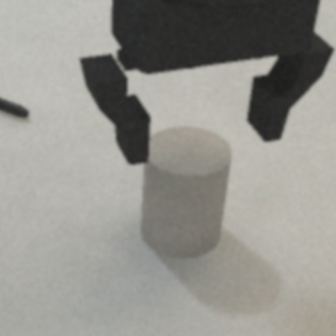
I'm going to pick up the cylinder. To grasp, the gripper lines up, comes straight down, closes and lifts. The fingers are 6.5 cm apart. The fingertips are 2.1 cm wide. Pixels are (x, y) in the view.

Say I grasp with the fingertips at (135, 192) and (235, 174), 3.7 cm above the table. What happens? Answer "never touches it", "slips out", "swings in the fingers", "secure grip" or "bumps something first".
secure grip
